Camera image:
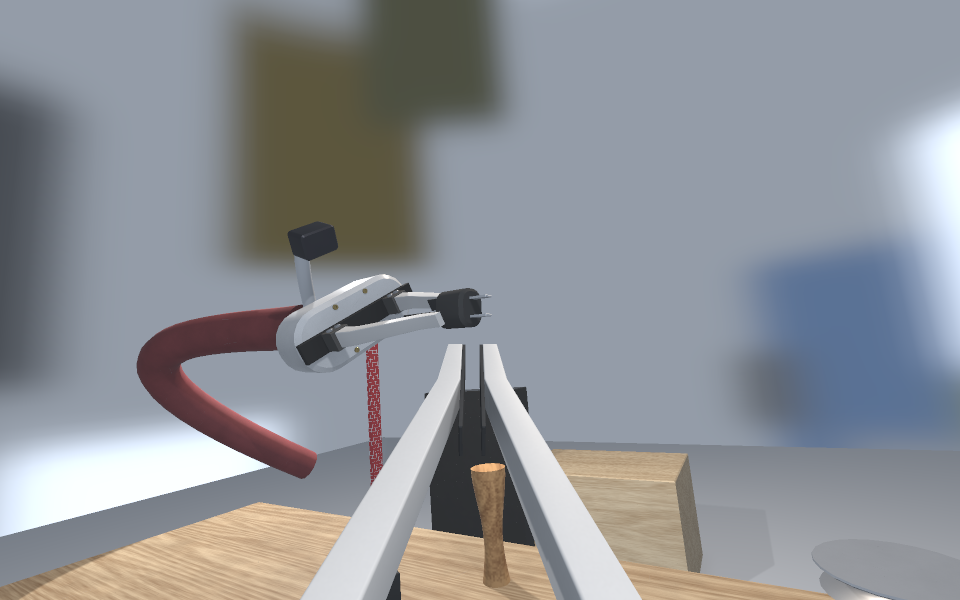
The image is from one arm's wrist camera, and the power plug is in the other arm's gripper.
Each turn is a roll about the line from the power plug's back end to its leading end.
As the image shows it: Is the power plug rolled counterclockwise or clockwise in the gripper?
Clockwise
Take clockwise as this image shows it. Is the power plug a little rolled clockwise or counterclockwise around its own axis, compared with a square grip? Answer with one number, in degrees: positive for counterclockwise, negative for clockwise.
-29.2
